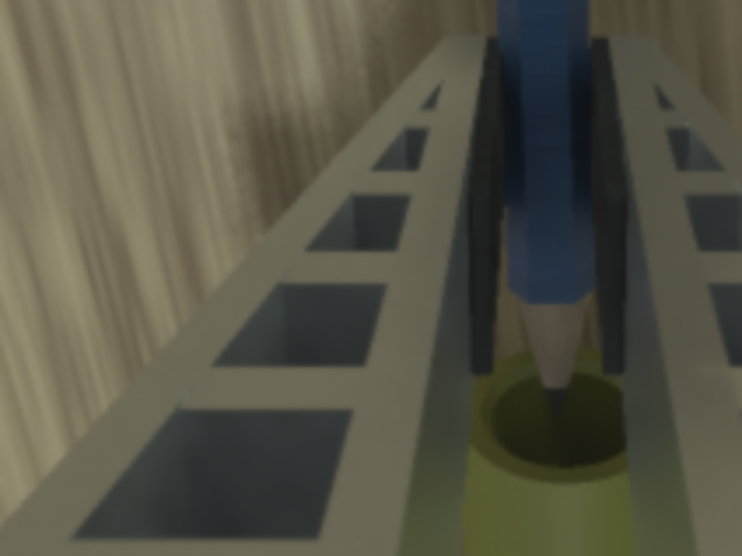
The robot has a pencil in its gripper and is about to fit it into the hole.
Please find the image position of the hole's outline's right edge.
[637, 410]
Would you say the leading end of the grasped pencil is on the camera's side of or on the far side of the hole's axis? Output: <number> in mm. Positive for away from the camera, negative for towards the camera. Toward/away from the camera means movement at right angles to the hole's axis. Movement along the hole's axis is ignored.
-2.8
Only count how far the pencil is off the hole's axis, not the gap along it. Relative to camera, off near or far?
Near
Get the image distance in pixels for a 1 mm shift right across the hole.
9.2
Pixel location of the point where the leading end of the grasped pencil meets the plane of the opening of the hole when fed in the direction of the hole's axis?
[557, 426]
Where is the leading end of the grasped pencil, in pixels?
[557, 413]
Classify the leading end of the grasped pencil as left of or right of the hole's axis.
Left
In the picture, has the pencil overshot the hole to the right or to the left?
It has overshot to the left.
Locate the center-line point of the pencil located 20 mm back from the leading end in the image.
[551, 233]
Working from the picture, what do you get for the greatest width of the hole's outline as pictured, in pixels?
146
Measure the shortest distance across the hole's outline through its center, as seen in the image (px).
96
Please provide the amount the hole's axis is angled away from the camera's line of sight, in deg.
51.9
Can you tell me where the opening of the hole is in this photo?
[564, 409]
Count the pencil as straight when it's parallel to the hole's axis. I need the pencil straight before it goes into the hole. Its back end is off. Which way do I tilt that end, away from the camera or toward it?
Toward the camera.
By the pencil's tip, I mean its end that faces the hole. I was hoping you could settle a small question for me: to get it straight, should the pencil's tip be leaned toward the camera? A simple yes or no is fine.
No
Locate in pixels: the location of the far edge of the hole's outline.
[564, 363]
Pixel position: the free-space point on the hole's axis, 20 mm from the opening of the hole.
[565, 247]
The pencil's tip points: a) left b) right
b
